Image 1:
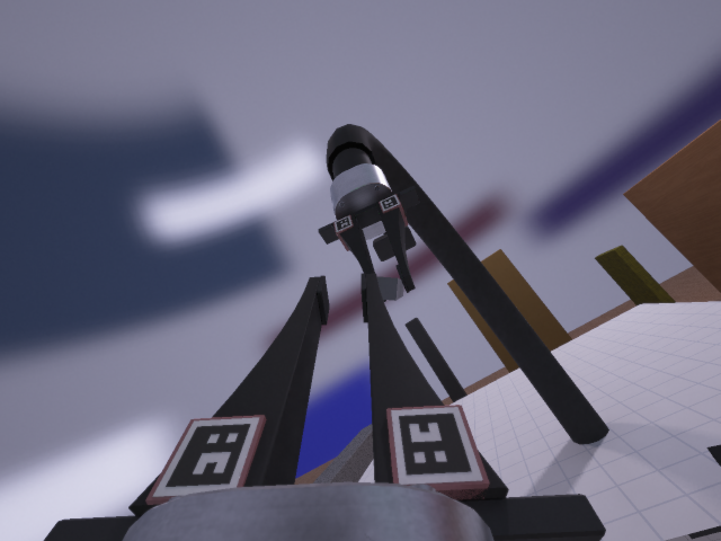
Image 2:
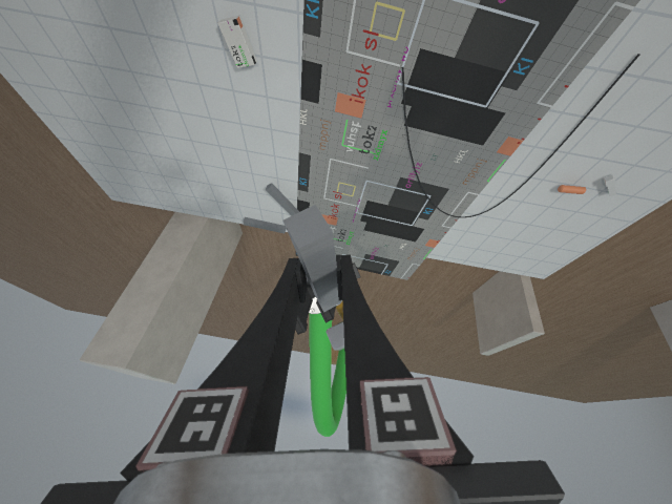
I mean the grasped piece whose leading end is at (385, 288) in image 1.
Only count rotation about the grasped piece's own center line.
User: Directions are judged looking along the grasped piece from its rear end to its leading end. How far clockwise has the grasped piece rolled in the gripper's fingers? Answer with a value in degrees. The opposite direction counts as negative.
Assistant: -26
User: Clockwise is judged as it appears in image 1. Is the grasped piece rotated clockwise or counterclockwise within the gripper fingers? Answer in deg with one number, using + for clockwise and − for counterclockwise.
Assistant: 26
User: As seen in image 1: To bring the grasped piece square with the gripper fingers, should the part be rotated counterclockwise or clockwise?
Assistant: counterclockwise
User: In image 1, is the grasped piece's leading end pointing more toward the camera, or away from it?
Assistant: toward
